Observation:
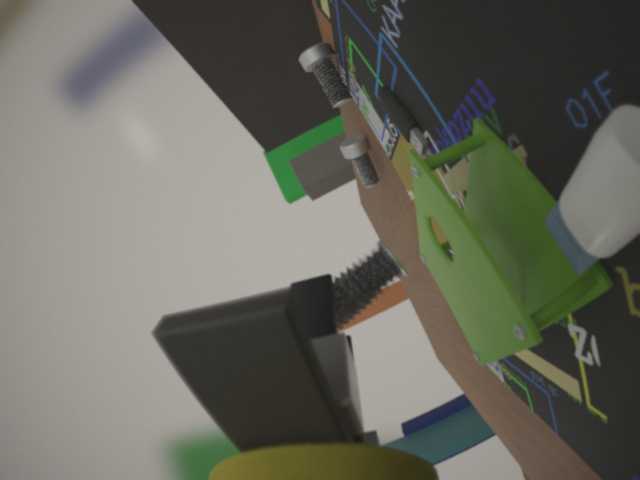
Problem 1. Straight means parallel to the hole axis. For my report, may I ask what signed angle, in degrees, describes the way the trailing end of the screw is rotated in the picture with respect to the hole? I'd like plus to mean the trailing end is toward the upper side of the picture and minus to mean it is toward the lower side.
-13°
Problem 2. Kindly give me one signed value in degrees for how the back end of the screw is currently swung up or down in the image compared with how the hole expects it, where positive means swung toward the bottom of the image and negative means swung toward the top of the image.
+13°
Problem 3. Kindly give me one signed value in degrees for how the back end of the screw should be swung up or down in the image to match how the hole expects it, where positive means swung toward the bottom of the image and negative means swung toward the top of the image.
-13°
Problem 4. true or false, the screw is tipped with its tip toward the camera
true
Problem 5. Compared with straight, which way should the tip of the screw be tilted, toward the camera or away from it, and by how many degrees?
Away from the camera, 2°
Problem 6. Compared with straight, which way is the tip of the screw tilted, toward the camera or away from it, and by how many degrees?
Toward the camera, 2°
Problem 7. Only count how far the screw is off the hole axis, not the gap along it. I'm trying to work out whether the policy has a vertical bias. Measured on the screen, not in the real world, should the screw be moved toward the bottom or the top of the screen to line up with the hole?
Bottom
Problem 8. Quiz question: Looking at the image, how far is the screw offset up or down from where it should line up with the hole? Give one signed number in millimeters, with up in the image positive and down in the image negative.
+3 mm
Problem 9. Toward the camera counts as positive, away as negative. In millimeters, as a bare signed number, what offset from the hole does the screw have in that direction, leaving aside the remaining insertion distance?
-6
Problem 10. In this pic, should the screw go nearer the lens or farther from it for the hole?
Nearer
